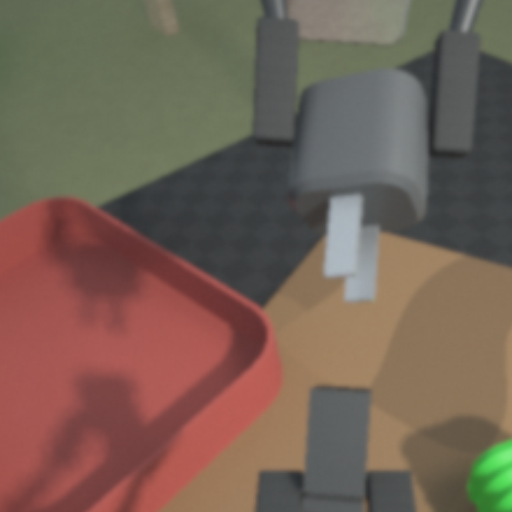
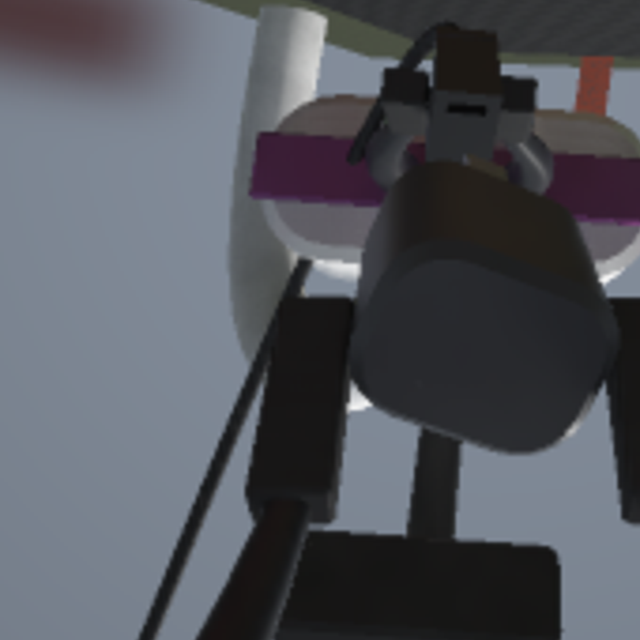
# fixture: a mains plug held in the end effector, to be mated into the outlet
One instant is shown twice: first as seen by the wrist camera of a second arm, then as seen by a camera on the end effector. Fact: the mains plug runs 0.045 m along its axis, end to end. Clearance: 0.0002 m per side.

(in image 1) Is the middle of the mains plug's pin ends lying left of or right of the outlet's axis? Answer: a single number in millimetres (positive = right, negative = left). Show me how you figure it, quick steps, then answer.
Leading end at [350, 289], outlet at [342, 388]
Gap along the axis ≈ 20.0 mm
Pushed straight in, it lands at [344, 387]
Its miss has a component of 1.4 px right
Scale that way ≈ 4.98 px/mm
Offset = 1.4 / 4.98 = 0.3 mm
Answer: +0.3
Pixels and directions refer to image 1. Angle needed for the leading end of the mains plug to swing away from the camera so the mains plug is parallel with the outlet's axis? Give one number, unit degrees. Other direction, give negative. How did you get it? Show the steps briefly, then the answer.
If it were straight, the mains plug would be seen about 97° from end-on
It's seen about 113° from end-on
Its back end leans 113 - 97 = 16° away from the camera, so its leading end points towards the camera
Answer: +16
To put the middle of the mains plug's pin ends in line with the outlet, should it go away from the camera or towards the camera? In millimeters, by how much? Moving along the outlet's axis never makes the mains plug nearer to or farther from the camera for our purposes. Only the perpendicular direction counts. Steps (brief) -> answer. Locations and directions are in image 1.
Image 1: leading end at [350, 289], outlet at [342, 388]
Image 2: leading end at [466, 199], outlet at [462, 140]
Let g be the gap along the axis, d the offset away from image 1's camera, and s the offset to the right in image 1
s ≈ 0.3 mm
In image 1 it looks 20.1 mm out along the axis: 1.0 g + 0.04 d = 20.1
In image 2 it looks 9.1 mm out along the axis: 0.57 g - 0.82 d + 0.08 s = 9.1
Solving: g = 20.0 mm, d = 2.8 mm
Answer: 2.8 mm towards
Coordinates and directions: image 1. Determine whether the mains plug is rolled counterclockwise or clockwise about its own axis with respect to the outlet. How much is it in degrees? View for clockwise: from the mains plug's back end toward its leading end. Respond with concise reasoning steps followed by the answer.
Across its leading end, its midline runs from [335, 290] to [365, 288]
Matched to the outlet, that would run from [335, 288] to [365, 290]
So it's rolled about 17° clockwise
Answer: 17° clockwise
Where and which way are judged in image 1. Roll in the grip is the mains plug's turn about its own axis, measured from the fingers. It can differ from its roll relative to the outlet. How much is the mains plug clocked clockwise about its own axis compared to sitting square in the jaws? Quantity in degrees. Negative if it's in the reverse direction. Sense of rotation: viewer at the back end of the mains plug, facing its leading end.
+23
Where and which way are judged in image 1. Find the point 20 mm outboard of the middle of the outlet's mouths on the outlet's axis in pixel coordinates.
[349, 288]
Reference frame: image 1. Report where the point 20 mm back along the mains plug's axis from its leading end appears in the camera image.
[356, 203]
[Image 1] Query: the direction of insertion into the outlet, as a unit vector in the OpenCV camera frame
[-0.06, 1.00, -0.02]
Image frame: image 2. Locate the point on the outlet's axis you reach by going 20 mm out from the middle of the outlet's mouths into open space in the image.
[463, 214]
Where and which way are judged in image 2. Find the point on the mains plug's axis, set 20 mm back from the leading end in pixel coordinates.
[473, 256]
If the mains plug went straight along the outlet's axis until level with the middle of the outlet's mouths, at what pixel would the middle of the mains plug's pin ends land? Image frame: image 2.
[465, 126]
